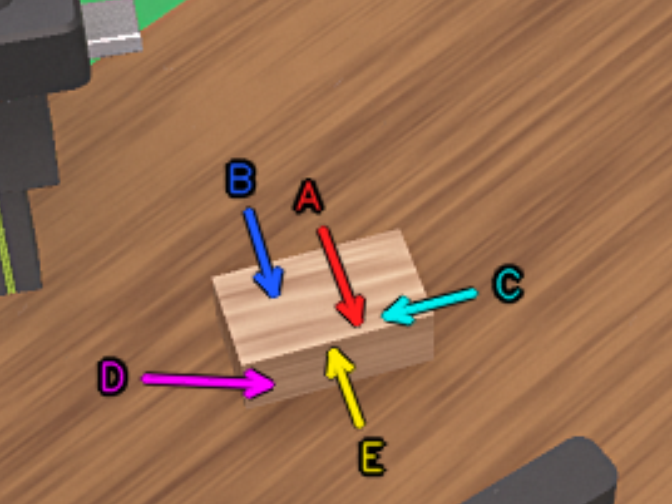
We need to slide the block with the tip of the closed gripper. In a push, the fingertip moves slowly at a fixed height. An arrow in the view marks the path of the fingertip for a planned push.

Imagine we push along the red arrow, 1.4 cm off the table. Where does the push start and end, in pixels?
From (322, 230) to (357, 321)

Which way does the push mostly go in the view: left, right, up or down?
down

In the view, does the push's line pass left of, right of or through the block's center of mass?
Right of it

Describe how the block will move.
It slides, and turns clockwise by about 25° (seen from above).
